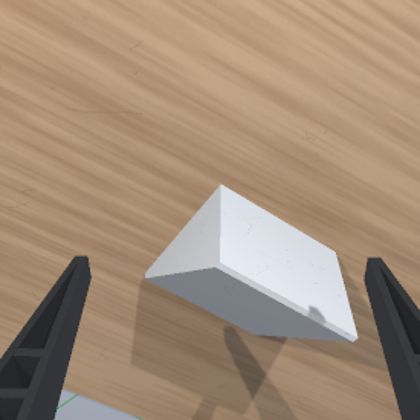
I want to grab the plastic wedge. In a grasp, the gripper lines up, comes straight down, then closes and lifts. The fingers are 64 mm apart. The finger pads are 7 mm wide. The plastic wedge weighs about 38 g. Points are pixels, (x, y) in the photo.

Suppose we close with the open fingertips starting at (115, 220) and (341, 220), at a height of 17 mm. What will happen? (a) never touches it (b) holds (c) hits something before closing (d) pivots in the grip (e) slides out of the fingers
e
